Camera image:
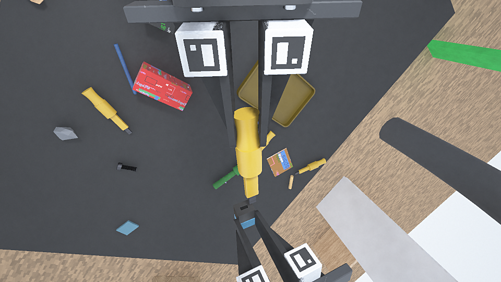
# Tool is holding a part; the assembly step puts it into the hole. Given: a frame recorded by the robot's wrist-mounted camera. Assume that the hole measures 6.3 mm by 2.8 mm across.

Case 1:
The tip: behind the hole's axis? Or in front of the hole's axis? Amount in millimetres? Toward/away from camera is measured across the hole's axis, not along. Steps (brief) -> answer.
Tip at [252, 202], hole at [244, 207]
Gap along the axis ≈ 9.5 mm
Pushed straight in, it lands at [252, 208]
Its miss has a component of 1.7 px toward the viewer
Scale that way ≈ 1.09 px/mm
Offset = 1.7 / 1.09 = 1.6 mm
Final answer: In front, 1.6 mm
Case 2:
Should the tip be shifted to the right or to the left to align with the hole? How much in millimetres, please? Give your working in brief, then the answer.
Tip at [252, 202], hole at [244, 207]
Gap along the axis ≈ 9.5 mm
Pushed straight in, it lands at [252, 208]
Its miss has a component of 8.4 px to the right
Scale that way ≈ 1.23 px/mm
Offset = 8.4 / 1.23 = 6.8 mm
Final answer: Left, 6.8 mm
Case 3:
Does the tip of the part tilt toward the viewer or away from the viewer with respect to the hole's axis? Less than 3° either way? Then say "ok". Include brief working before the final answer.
If it were straight, the part would be seen about 34° from end-on
It's seen about 35° from end-on
Its rear end leans 35 - 34 = 1° away from the viewer, so its tip points toward the viewer
Final answer: ok
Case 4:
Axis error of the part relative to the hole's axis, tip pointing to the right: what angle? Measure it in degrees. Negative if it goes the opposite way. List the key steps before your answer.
Tip at [252, 202]
50 mm back along its center line: [249, 155]
If it were straight, that would be at [251, 156]
The difference has a component of 2.4 px to the left
At about 1.57 px/mm, that's 2.4 / 1.57 = 1.5 mm
Its rear end leans asin(1.5 / 50) = 2° that way, so its tip points to the right
Final answer: 2
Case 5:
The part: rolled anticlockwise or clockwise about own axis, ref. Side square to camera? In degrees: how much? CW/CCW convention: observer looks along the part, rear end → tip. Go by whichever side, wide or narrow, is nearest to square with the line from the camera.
Unclear from this view: probably between 0° and 39° anticlockwise. A closer look or another angle would help.
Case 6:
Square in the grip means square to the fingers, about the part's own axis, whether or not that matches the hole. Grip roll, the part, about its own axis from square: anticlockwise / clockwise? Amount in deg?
Can't tell exactly from this view: somewhere between 8° clockwise and 31° anticlockwise. I'd look again from closer, or from another side.
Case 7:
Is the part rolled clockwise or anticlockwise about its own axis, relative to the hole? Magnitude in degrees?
Can't tell exactly from this view: somewhere between 18° clockwise and 21° anticlockwise. I'd look again from closer, or from another side.
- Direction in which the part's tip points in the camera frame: [0.05, 0.76, 0.64]
